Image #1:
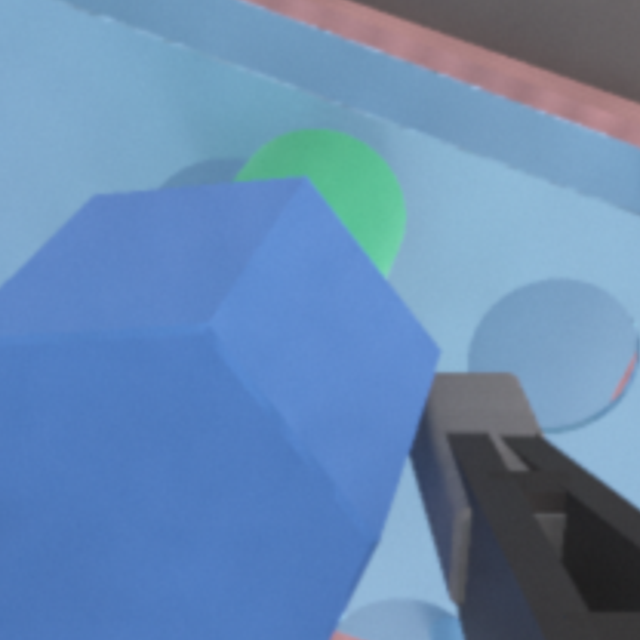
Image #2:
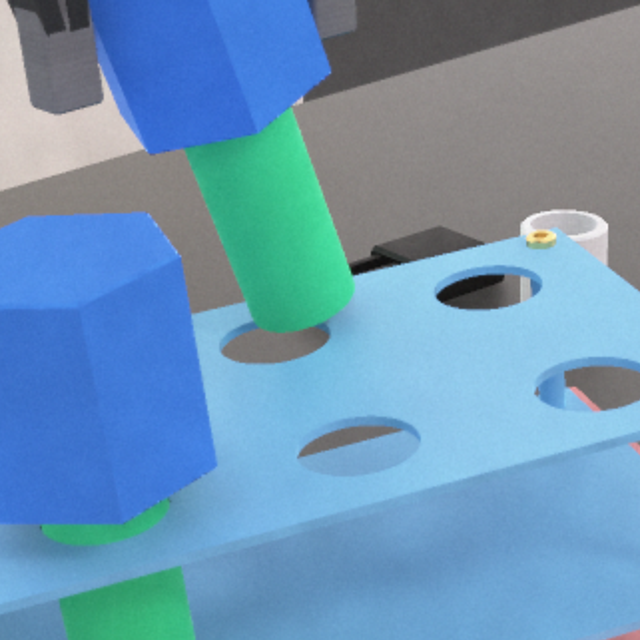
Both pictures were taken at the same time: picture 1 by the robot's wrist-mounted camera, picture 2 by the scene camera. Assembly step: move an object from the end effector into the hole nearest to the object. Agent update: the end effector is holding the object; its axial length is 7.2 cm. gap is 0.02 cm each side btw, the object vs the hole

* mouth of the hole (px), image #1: (226, 241)
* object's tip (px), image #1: (318, 213)
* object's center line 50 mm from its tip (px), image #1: (198, 411)
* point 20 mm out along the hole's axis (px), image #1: (224, 312)
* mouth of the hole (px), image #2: (274, 339)
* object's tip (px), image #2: (303, 300)
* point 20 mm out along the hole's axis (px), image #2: (257, 227)
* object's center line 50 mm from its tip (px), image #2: (202, 36)
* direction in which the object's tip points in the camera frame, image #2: [0.28, 0.74, 0.61]
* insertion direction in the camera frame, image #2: [0.10, 0.86, 0.51]
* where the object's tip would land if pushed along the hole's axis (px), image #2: (305, 313)
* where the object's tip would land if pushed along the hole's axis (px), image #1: (317, 205)

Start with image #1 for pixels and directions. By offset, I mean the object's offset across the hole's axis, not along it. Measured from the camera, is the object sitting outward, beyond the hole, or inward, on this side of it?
Inward

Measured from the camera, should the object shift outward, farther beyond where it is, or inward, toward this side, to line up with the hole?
Outward

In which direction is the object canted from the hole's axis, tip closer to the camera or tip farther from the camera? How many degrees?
farther, 1 degree

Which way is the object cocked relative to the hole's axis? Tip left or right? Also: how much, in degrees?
right, 13 degrees

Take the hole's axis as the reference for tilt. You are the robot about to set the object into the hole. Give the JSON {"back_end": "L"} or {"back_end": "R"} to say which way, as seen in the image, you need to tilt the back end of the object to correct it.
{"back_end": "R"}

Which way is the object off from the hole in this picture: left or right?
right

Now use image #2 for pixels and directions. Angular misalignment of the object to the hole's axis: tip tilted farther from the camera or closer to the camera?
farther

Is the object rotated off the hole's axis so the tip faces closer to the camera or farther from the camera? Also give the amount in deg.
farther, 7 degrees

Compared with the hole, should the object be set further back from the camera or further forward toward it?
Further forward
